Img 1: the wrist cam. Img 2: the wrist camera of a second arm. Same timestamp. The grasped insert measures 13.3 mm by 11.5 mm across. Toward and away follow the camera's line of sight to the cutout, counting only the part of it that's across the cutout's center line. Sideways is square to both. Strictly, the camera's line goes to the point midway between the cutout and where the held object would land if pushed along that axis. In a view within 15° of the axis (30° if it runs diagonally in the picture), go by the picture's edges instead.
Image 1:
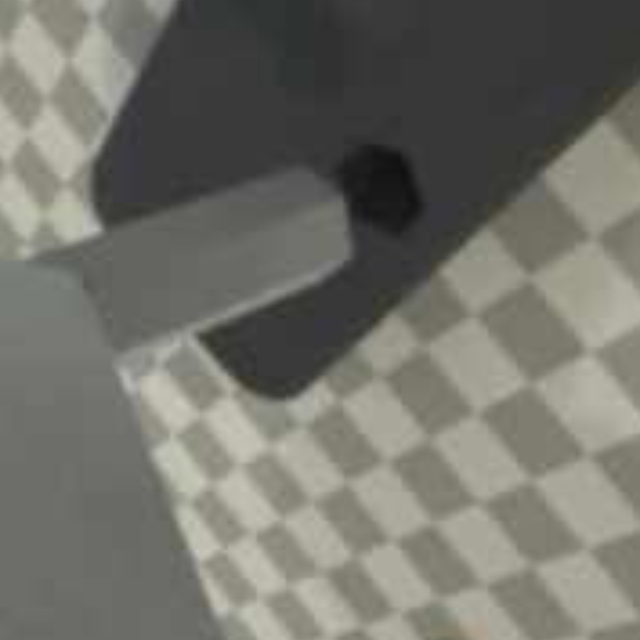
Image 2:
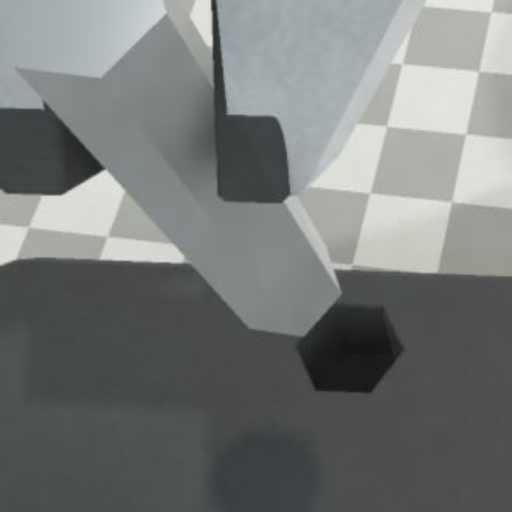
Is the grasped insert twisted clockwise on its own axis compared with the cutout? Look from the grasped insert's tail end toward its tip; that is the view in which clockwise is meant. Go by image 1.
Yes
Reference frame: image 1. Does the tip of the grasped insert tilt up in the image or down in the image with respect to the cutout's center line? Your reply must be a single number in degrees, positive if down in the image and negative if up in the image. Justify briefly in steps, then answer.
Tip at (311, 222)
20 mm back along its center line: (170, 277)
If it were straight, that would be at (190, 310)
The difference has a component of 38.8 px up in the image
At about 9.95 px/mm, that's 38.8 / 9.95 = 3.9 mm
Its tail end leans asin(3.9 / 20) = 11° that way, so its tip points down in the image
So: 11
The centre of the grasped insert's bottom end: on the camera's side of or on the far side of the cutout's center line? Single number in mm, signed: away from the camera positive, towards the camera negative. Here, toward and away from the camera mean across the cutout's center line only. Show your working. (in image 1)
Image 1: tip at (311, 222), cutout at (378, 188)
Image 2: tip at (287, 286), cutout at (348, 347)
Let g be the gap along the axis, d the offset away from image 1's camera, and s the offset downward in image 1
s ≈ -1.3 mm
In image 1 it looks 8.3 mm out along the axis: 0.7 g + 0.72 d = 8.3
In image 2 it looks 9.1 mm out along the axis: 0.47 g - 0.47 d + 0.75 s = 9.1
Solving: g = 16.7 mm, d = -4.7 mm
So: -4.7
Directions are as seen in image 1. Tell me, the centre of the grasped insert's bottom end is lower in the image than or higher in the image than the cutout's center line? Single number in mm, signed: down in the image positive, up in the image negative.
-1.3
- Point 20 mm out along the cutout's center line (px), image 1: (279, 261)
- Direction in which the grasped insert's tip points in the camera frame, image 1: [0.73, -0.24, 0.64]
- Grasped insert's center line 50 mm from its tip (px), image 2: (153, 102)
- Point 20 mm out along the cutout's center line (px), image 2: (325, 270)
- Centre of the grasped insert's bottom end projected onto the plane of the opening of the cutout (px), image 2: (310, 349)
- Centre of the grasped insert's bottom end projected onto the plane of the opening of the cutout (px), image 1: (394, 163)
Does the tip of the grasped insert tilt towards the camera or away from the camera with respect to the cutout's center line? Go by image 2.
Away
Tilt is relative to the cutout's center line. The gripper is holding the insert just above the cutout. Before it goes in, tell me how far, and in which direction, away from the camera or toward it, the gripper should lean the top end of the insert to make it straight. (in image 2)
10 degrees, away from the camera
